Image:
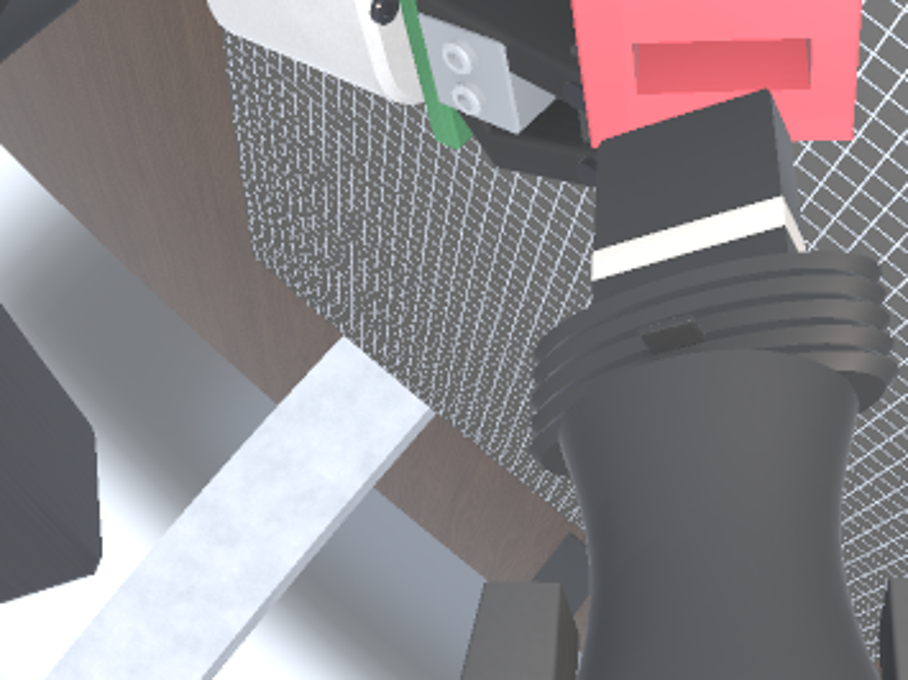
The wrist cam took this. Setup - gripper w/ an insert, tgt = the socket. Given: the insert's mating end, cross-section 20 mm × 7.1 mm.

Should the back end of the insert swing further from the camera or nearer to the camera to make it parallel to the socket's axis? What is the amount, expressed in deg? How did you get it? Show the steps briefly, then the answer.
Leading end at x=694, y=135
50 mm back along its center line: x=713, y=542
If it were straight, that would be at x=695, y=542
The difference has a component of 1.3 px further from the camera
At about 5.63 px/mm, that's 1.3 / 5.63 = 0.2 mm
Its back end leans asin(0.2 / 50) = 0° that way
Answer: 0°
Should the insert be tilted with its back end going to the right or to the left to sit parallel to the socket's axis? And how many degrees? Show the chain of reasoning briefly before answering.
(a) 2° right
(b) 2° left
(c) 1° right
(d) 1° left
Leading end at x=694, y=135
50 mm back along its center line: x=713, y=542
If it were straight, that would be at x=695, y=542
The difference has a component of 18.2 px to the right
At about 11.99 px/mm, that's 18.2 / 11.99 = 1.5 mm
Its back end leans asin(1.5 / 50) = 2° that way, so its leading end points to the left
Answer: b
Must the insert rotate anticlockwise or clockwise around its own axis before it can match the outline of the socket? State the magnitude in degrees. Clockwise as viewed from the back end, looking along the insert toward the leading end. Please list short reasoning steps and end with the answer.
Across its leading end, its midline runs from x=615, y=160 to x=776, y=110
Matched to the socket, that would run from x=608, y=140 to x=780, y=130
So it's rolled about 19° anticlockwise
Answer: clockwise, 19°
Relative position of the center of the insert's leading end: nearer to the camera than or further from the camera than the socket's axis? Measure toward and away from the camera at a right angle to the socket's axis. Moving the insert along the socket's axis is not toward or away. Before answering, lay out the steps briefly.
Leading end at x=694, y=135, socket at x=722, y=66
Gap along the axis ≈ 10.0 mm
Pushed straight in, it lands at x=694, y=78
Its miss has a component of 11.7 px further from the camera
Scale that way ≈ 6.69 px/mm
Offset = 11.7 / 6.69 = 1.7 mm
Answer: further
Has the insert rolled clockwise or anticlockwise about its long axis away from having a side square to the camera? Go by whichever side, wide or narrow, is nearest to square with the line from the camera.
anticlockwise
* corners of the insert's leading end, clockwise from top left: x=602, y=139, x=765, y=88, x=785, y=131, x=627, y=179
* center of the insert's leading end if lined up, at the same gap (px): x=723, y=123
